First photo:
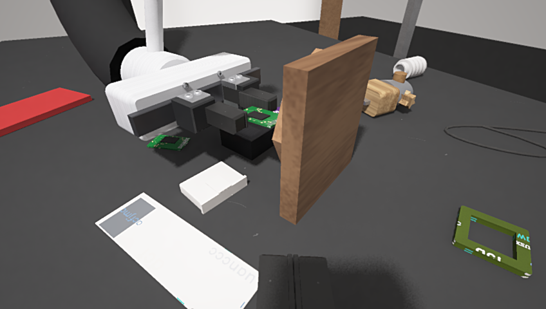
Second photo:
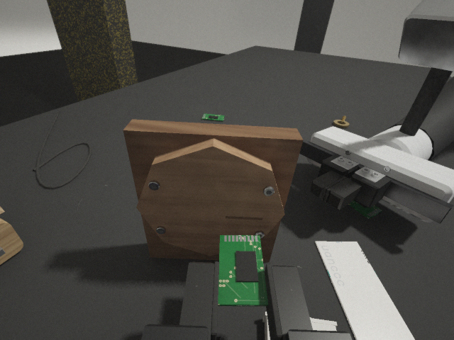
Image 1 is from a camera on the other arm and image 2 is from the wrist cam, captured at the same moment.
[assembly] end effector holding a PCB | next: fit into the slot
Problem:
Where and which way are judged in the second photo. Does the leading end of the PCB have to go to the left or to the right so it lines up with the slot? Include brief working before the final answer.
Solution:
Tip at [239, 236], slot at [244, 218]
Gap along the axis ≈ 13.2 mm
Pushed straight in, it lands at [238, 217]
Its miss has a component of 5.2 px to the left
Scale that way ≈ 1.74 px/mm
Offset = 5.2 / 1.74 = 3.0 mm
Answer: right
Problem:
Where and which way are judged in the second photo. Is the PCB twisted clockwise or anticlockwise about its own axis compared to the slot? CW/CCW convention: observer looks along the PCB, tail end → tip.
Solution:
anticlockwise
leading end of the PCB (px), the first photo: [280, 122]
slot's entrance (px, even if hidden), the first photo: [293, 130]
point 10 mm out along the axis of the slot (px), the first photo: [281, 125]
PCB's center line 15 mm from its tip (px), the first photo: [262, 116]
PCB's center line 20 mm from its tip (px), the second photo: [241, 272]
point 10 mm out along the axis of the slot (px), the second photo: [245, 231]
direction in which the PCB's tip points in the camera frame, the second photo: [0.01, -0.63, 0.78]
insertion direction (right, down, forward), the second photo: [0.01, -0.58, 0.81]
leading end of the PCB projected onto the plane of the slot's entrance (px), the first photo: [296, 128]
